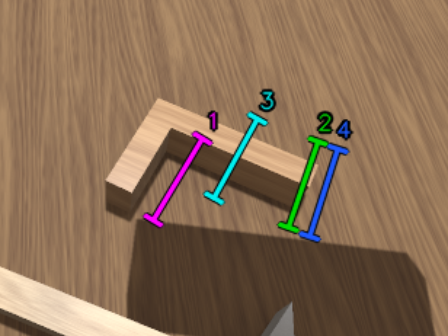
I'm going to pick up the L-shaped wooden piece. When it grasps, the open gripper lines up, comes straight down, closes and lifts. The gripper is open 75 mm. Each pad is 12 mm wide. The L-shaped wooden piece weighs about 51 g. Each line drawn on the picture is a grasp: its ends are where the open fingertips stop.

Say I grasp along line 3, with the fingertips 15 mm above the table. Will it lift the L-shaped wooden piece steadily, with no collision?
Yes
